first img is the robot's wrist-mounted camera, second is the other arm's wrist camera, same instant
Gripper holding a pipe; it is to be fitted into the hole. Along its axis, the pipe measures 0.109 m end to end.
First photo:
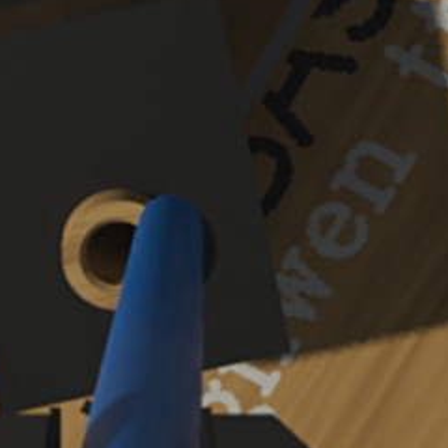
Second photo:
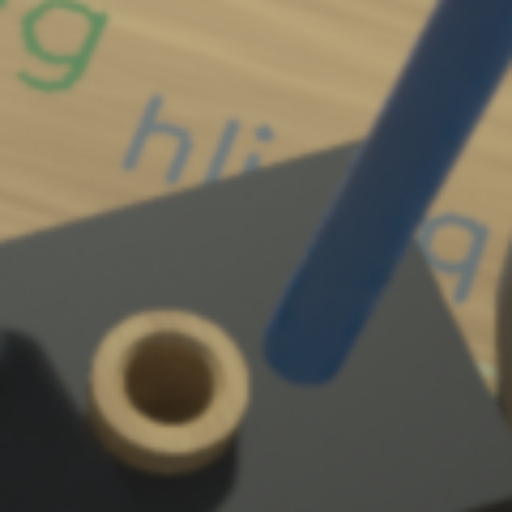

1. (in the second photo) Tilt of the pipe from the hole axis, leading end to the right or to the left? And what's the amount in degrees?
5° left

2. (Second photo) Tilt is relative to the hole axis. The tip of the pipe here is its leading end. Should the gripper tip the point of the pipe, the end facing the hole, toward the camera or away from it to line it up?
Away from it

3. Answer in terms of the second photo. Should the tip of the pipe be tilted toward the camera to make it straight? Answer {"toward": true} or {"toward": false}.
{"toward": false}

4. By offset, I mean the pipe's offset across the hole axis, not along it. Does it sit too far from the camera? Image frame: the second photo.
No.
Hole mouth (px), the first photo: (119, 255)
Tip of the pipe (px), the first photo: (170, 226)
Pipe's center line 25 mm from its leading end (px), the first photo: (164, 273)
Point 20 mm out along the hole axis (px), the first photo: (125, 317)
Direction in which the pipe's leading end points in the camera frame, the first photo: [0.05, -0.02, 1.00]
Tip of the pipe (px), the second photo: (301, 351)
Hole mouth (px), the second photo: (170, 380)
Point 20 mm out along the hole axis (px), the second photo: (198, 281)
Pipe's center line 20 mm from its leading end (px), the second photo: (370, 224)
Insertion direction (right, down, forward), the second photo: [-0.08, 0.47, 0.88]
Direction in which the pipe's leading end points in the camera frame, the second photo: [-0.22, 0.56, 0.80]
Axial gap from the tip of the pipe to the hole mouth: 15 mm
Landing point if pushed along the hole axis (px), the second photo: (275, 423)
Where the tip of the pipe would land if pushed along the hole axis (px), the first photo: (162, 187)
